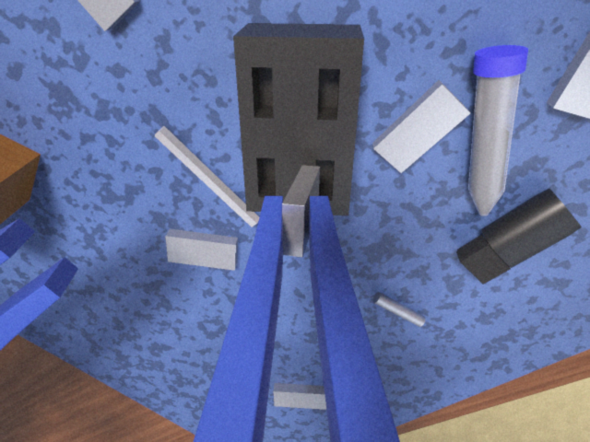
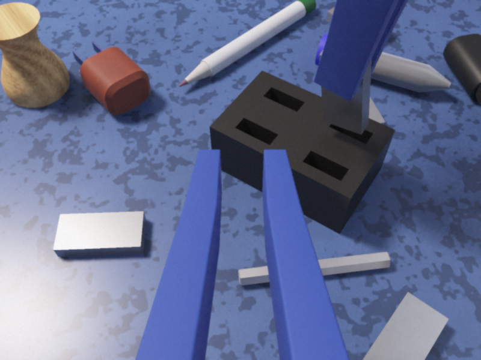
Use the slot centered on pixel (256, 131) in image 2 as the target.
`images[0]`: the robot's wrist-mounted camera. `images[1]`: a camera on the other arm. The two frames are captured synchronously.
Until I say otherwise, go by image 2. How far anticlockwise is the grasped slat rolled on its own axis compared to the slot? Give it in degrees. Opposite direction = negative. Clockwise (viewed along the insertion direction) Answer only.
0
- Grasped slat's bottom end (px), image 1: [310, 187]
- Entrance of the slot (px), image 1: [262, 93]
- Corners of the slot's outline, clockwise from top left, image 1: [251, 67], [272, 67], [273, 118], [254, 117]
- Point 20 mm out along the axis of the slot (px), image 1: [254, 111]
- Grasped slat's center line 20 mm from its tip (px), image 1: [302, 207]
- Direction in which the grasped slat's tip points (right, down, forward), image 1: [0.18, -0.43, 0.89]
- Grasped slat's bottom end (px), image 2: [345, 122]
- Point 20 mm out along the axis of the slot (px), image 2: [257, 100]
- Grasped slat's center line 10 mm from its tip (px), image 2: [345, 107]
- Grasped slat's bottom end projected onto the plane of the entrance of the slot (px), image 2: [342, 136]
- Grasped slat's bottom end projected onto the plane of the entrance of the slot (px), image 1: [311, 177]
